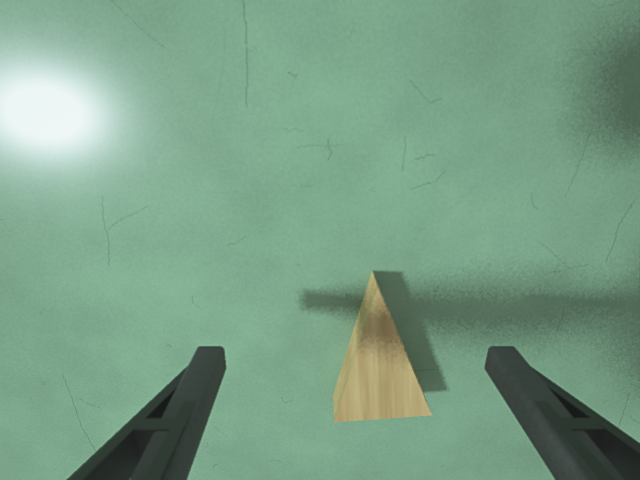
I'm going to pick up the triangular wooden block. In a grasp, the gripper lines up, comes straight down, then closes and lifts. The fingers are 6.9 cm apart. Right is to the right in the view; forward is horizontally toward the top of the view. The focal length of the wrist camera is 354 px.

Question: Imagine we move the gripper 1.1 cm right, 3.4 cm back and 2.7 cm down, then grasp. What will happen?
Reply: It's held firmly, and lifts cleanly.

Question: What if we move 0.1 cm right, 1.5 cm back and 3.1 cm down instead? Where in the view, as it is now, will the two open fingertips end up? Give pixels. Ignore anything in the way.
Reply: (254, 335) and (444, 335)

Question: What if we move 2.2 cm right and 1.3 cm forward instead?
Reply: (308, 313) and (580, 313)

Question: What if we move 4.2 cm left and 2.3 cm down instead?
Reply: (113, 310) and (324, 310)
